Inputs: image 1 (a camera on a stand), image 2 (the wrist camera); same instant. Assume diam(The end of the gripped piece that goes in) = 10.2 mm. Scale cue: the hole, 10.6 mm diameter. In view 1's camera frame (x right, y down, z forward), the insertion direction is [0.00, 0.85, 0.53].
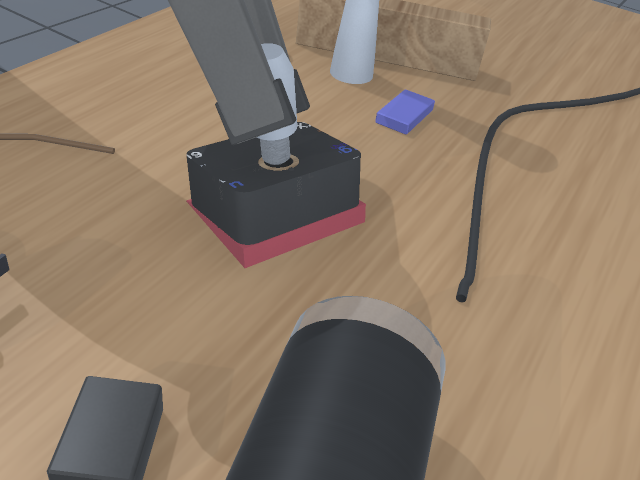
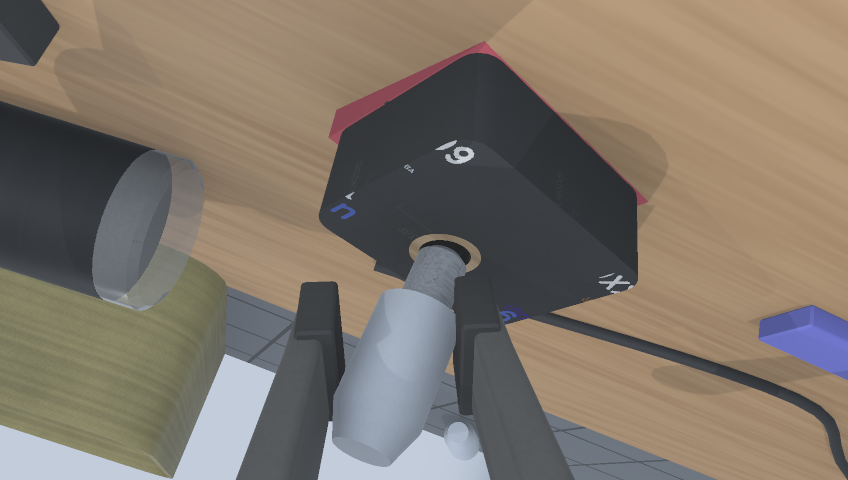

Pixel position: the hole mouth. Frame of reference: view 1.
x=278, y=161
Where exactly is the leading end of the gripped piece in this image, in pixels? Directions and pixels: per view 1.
x=276, y=159
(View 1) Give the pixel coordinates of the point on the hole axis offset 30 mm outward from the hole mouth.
x=276, y=80
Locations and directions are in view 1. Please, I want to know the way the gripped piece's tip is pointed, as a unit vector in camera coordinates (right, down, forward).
[0.03, 0.72, 0.69]
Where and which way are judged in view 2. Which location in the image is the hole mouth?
x=444, y=254
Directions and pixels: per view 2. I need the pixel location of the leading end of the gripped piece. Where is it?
x=444, y=256
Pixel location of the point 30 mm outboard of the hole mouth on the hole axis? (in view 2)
x=422, y=394
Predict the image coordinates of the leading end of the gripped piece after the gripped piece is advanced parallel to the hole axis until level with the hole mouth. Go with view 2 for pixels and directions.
x=445, y=252
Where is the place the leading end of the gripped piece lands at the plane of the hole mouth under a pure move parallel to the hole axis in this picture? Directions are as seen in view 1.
x=276, y=161
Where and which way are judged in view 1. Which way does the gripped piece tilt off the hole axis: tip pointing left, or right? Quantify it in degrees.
2.8 deg right
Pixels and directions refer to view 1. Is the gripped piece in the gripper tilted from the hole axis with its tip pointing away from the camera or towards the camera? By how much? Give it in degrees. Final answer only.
11.8 deg away
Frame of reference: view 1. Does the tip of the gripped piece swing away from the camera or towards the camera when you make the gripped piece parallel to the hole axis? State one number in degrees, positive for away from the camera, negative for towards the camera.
-11.8
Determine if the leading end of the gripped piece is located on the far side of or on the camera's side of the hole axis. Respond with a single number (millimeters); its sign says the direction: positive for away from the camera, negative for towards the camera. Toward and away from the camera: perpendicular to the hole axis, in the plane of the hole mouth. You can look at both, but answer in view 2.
-0.8
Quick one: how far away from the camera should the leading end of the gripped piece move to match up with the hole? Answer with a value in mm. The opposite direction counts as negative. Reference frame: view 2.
0.8
